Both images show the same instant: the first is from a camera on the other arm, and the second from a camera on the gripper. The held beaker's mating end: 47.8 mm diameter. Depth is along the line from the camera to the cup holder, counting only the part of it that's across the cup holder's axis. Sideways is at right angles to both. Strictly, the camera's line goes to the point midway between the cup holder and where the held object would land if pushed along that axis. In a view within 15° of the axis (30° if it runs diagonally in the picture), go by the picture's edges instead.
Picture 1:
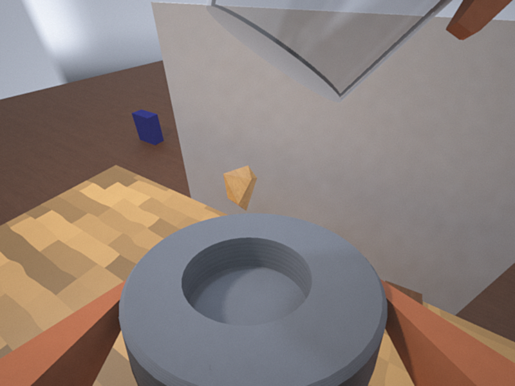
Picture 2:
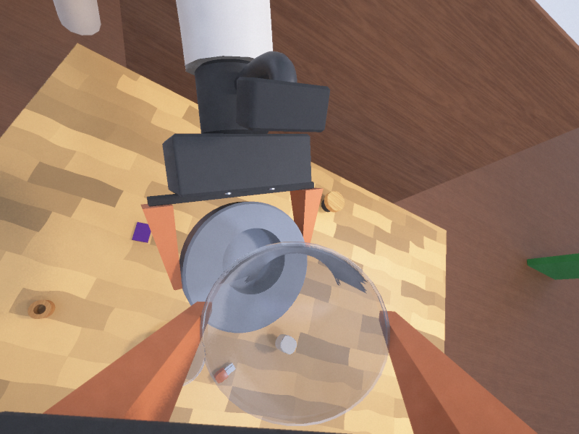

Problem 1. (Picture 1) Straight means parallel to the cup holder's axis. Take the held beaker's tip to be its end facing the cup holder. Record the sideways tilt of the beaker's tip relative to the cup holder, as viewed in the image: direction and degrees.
Left, 31°
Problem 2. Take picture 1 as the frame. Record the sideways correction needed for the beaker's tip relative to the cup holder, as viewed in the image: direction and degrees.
Right, 31°
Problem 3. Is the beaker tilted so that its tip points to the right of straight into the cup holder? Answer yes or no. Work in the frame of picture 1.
no
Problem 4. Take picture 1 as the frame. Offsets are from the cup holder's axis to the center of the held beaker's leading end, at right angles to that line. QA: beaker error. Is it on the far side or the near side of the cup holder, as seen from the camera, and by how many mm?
Far side, 1.7 mm
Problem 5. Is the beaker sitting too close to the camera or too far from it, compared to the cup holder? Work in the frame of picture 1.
Too far
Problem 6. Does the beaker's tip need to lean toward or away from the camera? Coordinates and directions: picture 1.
It needs to lean toward the camera.
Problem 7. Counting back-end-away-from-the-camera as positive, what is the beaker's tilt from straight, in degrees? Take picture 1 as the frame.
-2 degrees
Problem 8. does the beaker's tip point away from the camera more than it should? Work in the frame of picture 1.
yes
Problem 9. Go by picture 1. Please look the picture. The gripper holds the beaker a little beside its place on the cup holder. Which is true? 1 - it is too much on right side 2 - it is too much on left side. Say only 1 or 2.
1
